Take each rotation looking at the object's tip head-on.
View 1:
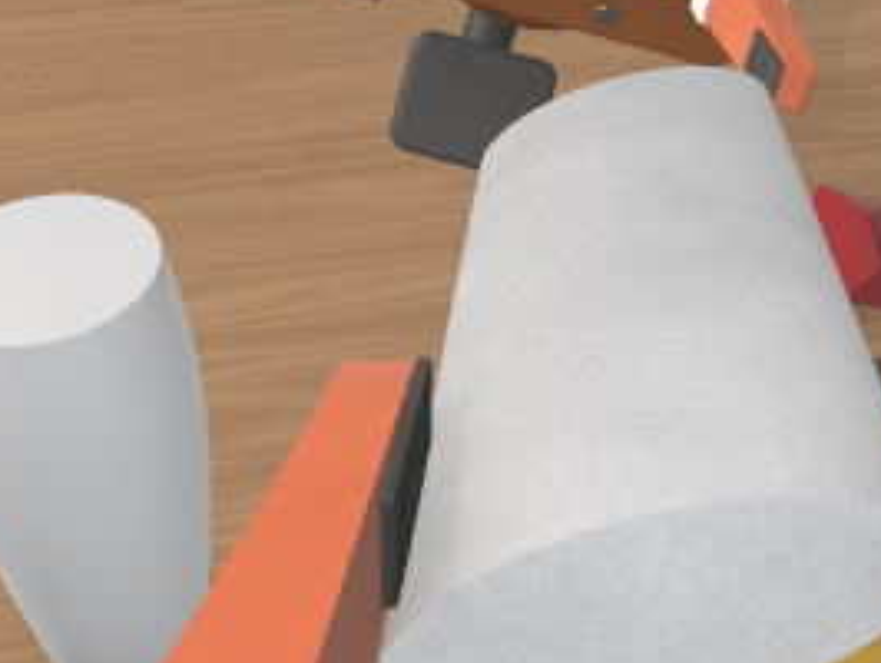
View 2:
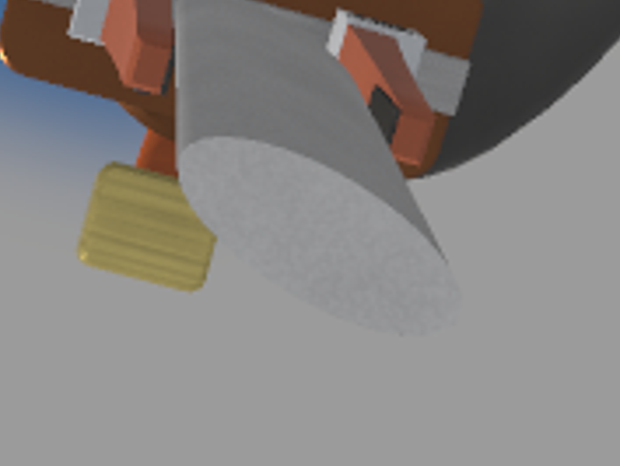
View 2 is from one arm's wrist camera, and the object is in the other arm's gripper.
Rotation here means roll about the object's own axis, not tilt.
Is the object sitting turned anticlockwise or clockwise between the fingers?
clockwise

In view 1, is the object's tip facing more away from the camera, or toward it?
away

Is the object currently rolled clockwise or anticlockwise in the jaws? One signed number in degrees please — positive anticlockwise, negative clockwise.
-17
